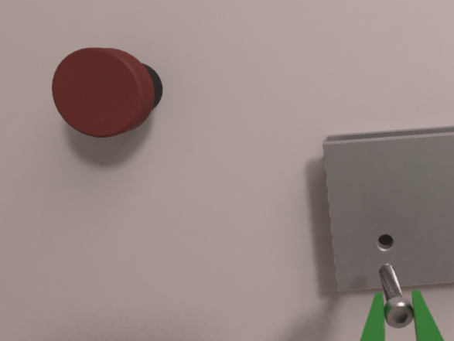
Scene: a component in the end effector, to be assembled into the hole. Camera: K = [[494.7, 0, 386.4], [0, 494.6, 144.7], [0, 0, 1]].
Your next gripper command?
Tilt the component's rear end 7 degrees left and 5 degrees closer to the camera, pivoting on its tip. Shift the component 3 mm closer to the camera. Then guide it straight in.
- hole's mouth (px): [385, 242]
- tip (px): [386, 270]
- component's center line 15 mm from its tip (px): [392, 292]
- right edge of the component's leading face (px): [394, 270]
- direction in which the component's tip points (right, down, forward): [-0.14, -0.25, 0.96]
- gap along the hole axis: 22 mm
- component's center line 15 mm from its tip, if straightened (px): [387, 289]
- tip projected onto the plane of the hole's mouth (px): [385, 248]
